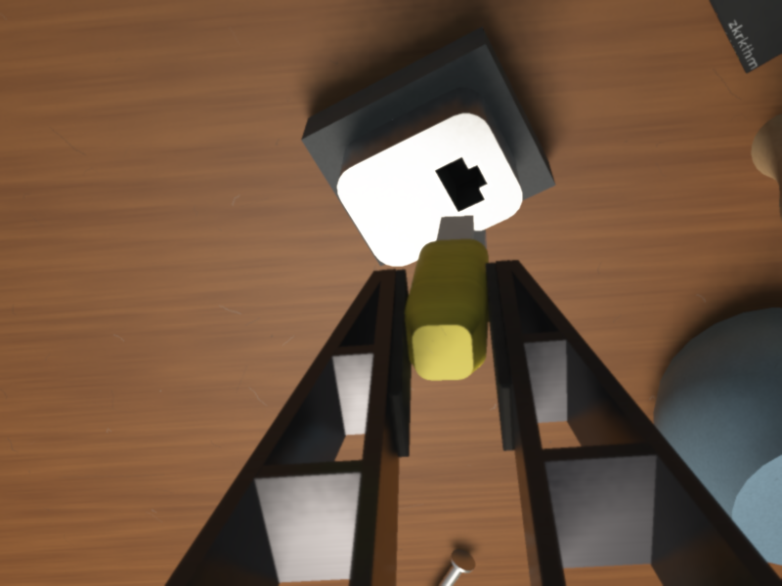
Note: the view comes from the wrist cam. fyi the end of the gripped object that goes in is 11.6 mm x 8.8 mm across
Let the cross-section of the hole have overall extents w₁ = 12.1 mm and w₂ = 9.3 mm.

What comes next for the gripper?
Tilt the gripped object's back end 5° right and 6° to the far side, pivoting on its tip. Roll it 23° counterclockwise, as seen from its back end. Shift the gripped object 1.0 mm right. Then guide it straight in.
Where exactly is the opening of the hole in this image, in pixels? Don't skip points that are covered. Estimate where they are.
(460, 185)
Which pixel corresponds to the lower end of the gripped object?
(459, 241)
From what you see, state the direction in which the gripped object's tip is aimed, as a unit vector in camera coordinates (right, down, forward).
[0.12, -0.43, 0.89]
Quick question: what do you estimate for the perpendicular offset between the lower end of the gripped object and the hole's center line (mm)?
1.0
